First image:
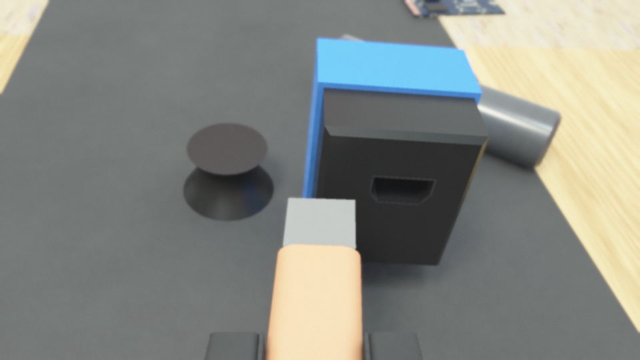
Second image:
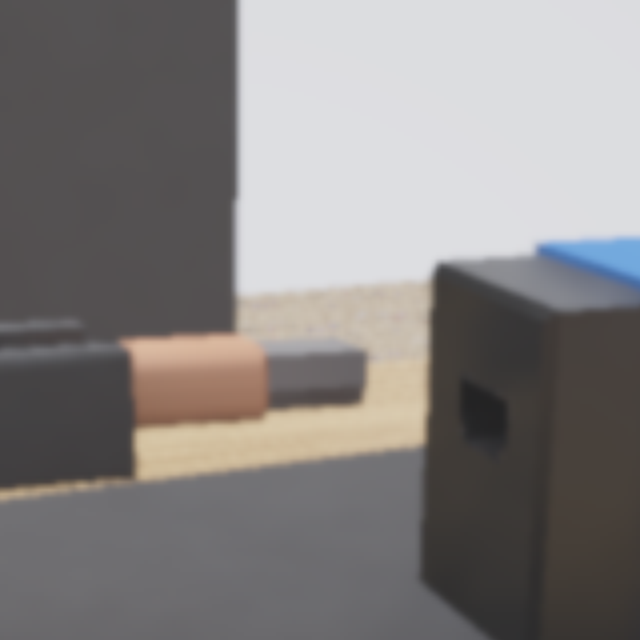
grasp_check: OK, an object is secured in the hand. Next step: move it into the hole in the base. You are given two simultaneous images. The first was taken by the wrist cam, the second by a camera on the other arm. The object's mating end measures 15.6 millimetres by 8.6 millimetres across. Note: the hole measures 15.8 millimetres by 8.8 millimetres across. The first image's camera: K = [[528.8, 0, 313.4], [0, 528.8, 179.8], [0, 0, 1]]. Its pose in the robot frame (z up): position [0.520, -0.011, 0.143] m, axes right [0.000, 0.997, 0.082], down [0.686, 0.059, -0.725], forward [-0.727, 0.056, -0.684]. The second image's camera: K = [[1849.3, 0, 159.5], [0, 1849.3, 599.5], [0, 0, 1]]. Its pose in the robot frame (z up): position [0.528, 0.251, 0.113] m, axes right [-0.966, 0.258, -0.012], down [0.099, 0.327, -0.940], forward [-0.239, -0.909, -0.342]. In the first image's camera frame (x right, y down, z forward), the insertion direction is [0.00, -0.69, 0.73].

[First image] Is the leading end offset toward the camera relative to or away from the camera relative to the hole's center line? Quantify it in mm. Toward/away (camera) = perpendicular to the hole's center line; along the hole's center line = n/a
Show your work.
The first image: leading end at (321, 210), hole at (401, 191)
The second image: leading end at (351, 371), hole at (482, 419)
Let g be the gap along the axis, d the offset away from the first image's camera, and s the offset to the right in the first image
s ≈ -20.3 mm
In the first image it looks 1.6 mm out along the axis: 0.71 g + 0.7 d + 0.07 s = 1.6
In the second image it looks -8.6 mm across the axis (down is positive): 1.0 d + 0.06 s = -8.6
Solving: g = 11.5 mm, d = -7.4 mm
Answer: Toward, 7.4 mm

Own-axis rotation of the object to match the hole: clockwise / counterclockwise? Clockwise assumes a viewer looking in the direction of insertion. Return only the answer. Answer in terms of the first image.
Clockwise
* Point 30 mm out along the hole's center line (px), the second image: (278, 436)
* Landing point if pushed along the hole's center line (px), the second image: (424, 366)
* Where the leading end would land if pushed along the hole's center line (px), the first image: (321, 178)

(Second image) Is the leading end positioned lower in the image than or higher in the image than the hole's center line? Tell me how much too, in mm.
Higher, 8.2 mm

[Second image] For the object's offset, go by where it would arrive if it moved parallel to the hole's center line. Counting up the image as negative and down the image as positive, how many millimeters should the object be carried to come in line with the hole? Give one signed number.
+8.2 mm
